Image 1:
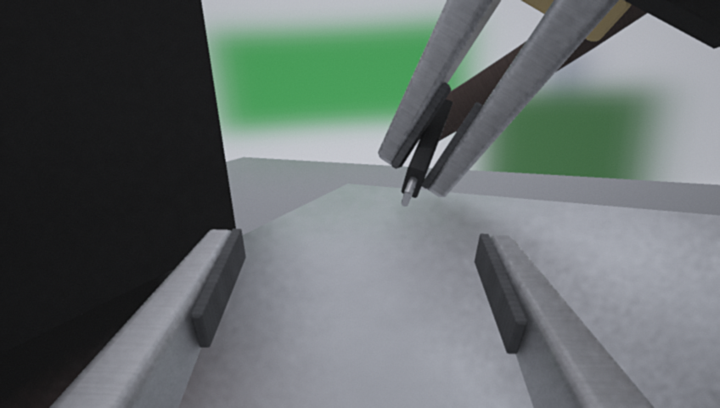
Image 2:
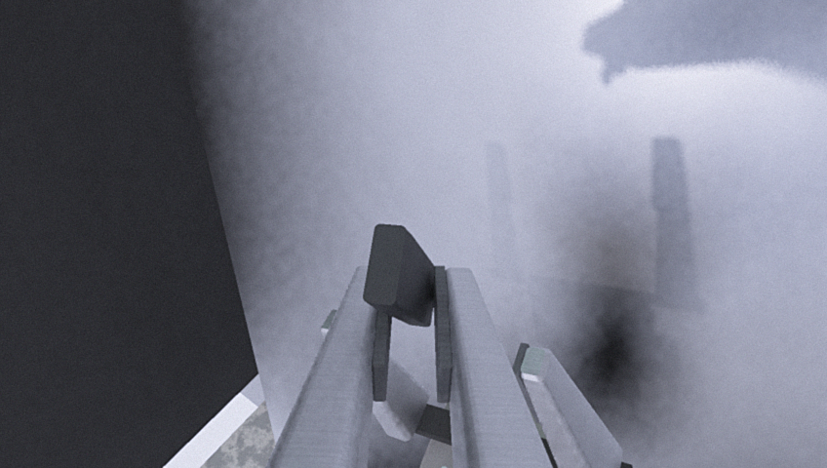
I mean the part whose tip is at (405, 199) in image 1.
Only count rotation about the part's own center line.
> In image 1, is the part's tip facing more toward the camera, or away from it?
toward
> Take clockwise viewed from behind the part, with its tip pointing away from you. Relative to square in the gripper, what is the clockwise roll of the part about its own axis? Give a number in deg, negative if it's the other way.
7
